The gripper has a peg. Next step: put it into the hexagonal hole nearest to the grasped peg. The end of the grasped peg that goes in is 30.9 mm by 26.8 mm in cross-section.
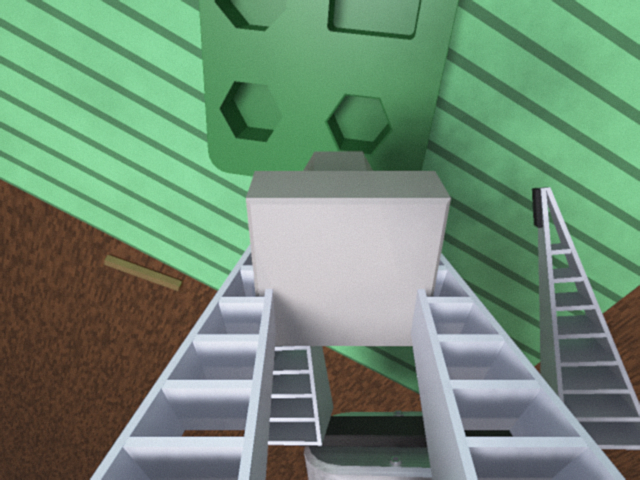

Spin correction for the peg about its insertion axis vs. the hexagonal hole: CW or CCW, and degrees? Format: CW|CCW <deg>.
CW 5

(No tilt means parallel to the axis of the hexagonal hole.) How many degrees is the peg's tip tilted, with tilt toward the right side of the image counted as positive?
-9°

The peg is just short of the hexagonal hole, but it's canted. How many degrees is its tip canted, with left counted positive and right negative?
+9°

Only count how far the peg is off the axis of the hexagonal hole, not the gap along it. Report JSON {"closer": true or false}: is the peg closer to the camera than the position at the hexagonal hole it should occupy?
{"closer": true}

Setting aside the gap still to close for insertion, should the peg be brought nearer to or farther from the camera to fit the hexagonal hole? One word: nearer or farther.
farther

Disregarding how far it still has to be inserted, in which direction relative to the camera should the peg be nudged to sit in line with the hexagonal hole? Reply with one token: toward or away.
away
